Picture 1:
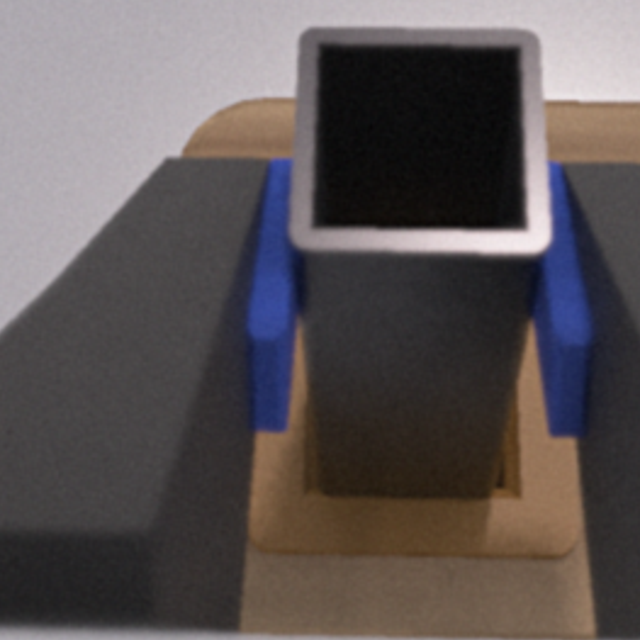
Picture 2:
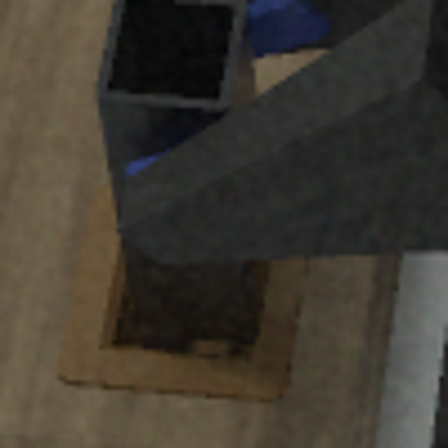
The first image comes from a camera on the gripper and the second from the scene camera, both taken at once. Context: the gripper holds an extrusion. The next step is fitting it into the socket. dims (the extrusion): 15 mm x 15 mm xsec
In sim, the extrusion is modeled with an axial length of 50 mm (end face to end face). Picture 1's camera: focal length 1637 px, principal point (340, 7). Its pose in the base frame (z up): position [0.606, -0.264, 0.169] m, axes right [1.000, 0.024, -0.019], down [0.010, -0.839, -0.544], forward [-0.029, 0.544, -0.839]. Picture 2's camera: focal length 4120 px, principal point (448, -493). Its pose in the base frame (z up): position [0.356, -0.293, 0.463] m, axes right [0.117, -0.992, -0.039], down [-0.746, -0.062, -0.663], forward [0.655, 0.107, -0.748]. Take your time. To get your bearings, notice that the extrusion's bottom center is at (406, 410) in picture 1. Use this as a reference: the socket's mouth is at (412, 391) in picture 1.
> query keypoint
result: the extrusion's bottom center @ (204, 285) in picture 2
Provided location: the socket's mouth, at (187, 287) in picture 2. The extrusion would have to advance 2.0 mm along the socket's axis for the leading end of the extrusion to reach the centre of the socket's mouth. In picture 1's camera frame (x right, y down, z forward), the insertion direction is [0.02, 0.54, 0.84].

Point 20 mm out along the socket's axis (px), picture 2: (172, 198)

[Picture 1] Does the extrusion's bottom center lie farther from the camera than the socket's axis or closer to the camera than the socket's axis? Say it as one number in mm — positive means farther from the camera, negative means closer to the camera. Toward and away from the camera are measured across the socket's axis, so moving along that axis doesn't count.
-2.4

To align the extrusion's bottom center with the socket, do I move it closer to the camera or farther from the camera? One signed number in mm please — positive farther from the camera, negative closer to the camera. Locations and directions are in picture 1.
2.4

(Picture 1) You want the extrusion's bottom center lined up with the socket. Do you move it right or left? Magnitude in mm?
Right, 0.5 mm
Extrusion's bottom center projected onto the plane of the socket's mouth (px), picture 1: (405, 418)
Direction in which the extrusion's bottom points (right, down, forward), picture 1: [0.02, 0.54, 0.84]

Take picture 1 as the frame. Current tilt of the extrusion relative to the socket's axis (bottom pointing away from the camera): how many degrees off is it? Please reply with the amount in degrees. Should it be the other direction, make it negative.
1
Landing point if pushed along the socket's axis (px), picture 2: (206, 293)
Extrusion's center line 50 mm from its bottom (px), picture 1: (419, 137)
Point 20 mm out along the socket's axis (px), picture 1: (416, 301)
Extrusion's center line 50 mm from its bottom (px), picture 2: (172, 50)
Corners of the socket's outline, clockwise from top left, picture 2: (133, 225), (262, 236), (242, 351), (111, 340)
